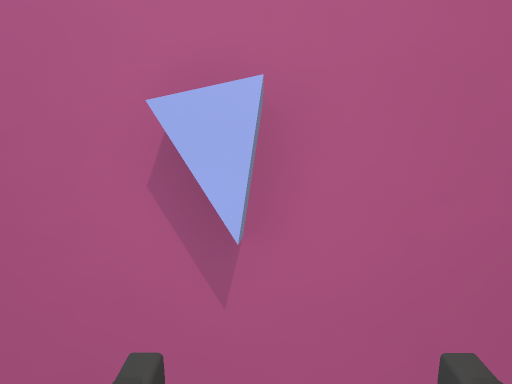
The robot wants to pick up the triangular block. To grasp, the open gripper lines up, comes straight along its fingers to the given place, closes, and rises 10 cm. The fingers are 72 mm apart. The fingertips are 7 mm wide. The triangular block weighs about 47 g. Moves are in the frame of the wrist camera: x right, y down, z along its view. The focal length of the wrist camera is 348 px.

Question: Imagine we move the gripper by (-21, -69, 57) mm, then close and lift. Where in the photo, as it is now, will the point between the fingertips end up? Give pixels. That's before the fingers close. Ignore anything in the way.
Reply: (233, 140)

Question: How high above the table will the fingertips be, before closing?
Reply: 22 mm

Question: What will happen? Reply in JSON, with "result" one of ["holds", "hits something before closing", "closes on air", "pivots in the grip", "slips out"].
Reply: {"result": "holds"}

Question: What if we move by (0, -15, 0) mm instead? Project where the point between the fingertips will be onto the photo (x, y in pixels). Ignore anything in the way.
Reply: (300, 313)

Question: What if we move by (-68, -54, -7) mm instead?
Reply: (26, 162)
